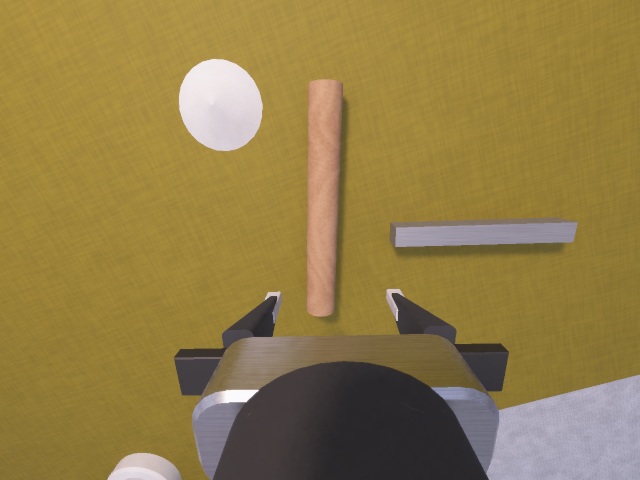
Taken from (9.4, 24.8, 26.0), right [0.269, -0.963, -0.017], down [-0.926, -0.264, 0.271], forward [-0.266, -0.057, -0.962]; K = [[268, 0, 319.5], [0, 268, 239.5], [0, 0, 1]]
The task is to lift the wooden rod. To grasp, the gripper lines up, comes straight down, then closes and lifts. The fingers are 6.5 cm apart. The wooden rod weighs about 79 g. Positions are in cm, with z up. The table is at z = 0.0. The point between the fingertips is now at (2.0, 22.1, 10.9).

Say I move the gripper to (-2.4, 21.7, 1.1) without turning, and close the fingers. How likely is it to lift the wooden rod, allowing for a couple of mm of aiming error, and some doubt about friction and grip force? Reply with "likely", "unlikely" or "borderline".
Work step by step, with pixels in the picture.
Open fingertips: (290, 289) and (354, 288)
Their height above the table: 1.1 cm
Way in: clear.
The fingers overlap it by 1.7 cm from their tips.
Width at the pads: 2.8 cm
Once gripped, the pads press on it head-on.
Weight: about 79 g
Center of mass: (322, 209), 8.2 cm horizontally from the middle of where it's gripped
The pads can hold that.
Answer: likely

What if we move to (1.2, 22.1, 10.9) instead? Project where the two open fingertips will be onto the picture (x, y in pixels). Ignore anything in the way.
(278, 307) and (381, 305)

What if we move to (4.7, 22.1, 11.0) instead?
(292, 256) and (402, 253)
